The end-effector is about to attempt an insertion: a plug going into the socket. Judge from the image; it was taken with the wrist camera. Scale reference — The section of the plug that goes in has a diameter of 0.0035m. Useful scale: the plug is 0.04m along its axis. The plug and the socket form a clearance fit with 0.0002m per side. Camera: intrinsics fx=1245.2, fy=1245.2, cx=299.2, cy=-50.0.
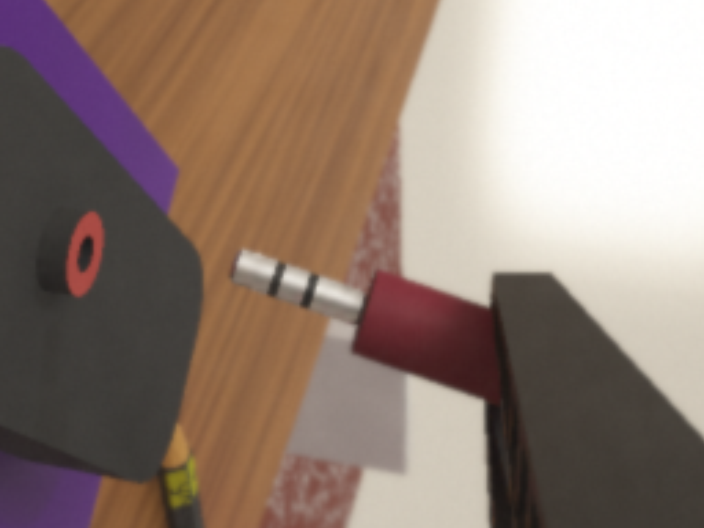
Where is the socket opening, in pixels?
(85, 253)
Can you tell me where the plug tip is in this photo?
(232, 264)
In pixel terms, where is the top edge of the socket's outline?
(88, 234)
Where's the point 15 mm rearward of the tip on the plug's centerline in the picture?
(373, 313)
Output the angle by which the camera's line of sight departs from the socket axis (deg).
67
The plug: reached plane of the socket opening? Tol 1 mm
no
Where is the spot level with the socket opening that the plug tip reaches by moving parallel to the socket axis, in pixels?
(94, 242)
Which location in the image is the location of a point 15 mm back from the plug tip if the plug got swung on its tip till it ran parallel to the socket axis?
(377, 286)
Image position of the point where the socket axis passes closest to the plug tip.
(225, 275)
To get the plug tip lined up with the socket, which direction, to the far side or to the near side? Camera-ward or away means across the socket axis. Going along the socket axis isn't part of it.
near side
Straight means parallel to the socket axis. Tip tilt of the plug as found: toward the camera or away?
As found, the tip is tilted 14° toward the camera.
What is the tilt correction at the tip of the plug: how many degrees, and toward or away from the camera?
14° away from the camera
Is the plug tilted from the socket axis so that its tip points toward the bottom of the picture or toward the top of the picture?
up
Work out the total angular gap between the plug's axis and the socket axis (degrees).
17
